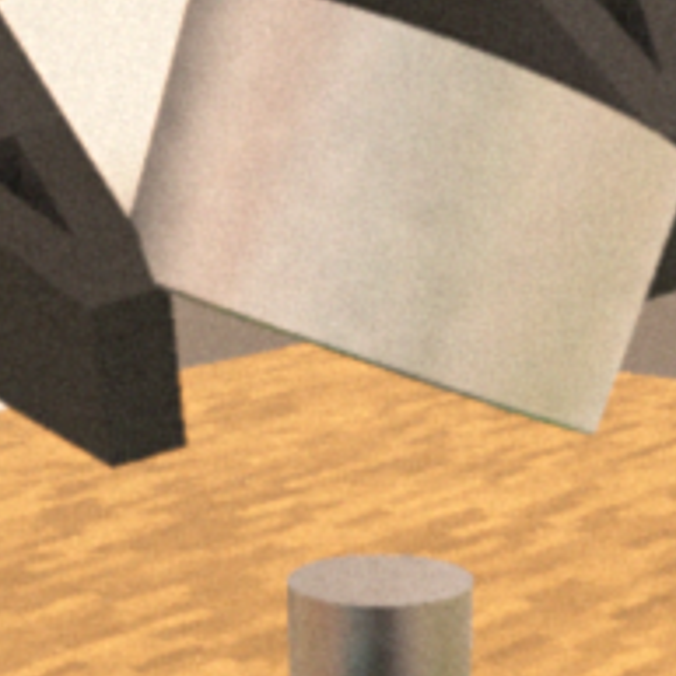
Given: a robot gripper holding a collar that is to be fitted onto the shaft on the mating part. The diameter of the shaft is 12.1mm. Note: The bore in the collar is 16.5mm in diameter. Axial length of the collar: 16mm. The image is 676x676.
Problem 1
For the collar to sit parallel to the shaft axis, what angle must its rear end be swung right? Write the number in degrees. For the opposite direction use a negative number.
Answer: -18.4

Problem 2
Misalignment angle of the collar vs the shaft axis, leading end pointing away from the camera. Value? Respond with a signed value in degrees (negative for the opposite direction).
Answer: -7.1

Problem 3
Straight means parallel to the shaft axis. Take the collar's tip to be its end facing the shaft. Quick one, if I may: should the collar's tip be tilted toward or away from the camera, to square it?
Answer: Away

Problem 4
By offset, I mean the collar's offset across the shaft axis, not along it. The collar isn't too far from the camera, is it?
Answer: Yes, it is.

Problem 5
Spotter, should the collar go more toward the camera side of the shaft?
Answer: Yes

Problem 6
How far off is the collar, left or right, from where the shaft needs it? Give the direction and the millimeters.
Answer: 1 mm left

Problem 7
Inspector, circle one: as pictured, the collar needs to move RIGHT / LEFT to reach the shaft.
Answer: Right

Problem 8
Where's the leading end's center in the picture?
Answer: (358, 353)

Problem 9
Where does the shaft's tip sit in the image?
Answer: (380, 578)

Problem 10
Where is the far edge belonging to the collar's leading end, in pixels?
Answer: (351, 344)

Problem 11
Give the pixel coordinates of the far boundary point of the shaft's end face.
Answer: (379, 554)

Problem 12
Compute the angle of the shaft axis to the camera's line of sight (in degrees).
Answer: 74.2

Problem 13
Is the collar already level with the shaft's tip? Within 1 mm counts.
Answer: No

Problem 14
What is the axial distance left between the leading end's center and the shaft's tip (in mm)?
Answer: 14

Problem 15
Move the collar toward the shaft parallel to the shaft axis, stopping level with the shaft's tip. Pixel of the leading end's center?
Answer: (359, 564)
